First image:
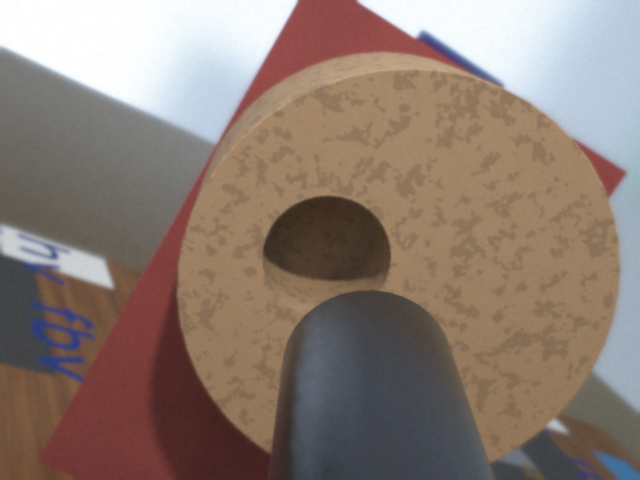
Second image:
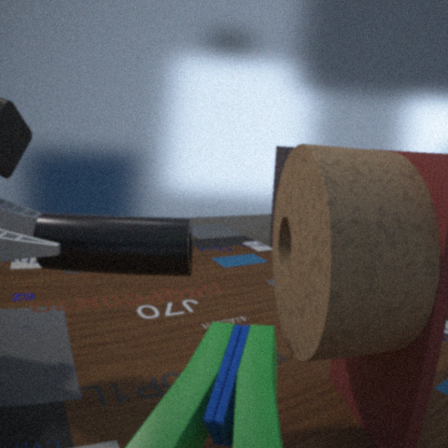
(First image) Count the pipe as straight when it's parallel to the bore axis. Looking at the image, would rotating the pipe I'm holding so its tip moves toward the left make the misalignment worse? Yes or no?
No
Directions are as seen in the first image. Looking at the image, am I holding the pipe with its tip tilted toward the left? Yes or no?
No
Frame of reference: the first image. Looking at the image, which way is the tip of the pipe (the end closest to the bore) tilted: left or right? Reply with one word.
right
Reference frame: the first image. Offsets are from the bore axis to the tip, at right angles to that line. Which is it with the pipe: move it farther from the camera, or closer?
Move it closer to the camera, 4 mm.
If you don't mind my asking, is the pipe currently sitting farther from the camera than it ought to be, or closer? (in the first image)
farther
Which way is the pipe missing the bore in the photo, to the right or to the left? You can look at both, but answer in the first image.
It's missing it to the right.
